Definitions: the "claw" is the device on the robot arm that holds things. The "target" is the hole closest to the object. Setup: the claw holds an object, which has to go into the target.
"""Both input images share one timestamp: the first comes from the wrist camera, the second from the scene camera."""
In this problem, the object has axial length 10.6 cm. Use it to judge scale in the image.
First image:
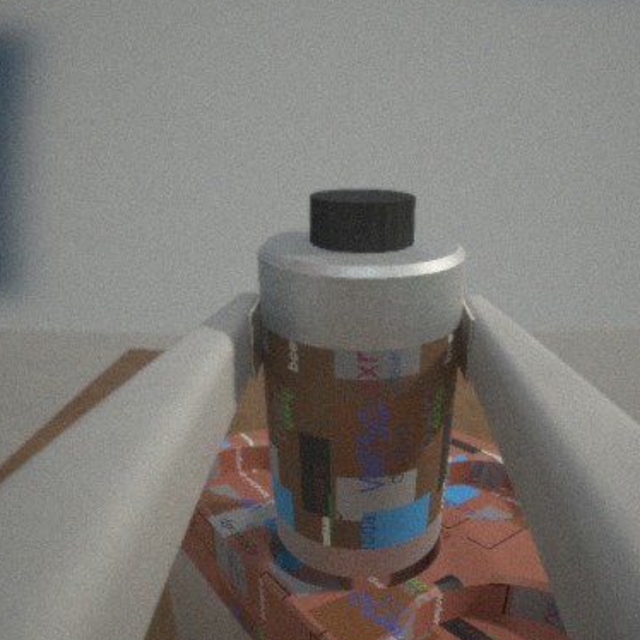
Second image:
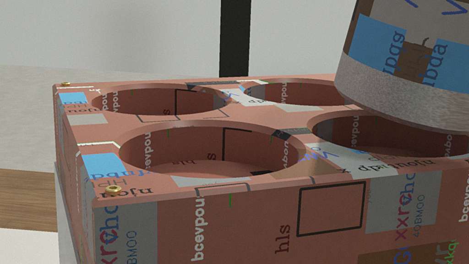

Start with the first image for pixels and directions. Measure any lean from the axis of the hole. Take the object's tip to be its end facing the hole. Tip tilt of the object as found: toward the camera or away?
As found, the tip is tilted 11° away from the camera.
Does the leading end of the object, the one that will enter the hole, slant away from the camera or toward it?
away
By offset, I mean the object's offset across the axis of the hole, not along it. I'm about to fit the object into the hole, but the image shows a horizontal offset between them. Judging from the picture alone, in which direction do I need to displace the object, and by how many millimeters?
Left, 2 mm.
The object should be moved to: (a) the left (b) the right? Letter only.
a
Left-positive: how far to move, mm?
2 mm
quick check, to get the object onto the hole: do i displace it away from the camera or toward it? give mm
away from the camera, 4 mm
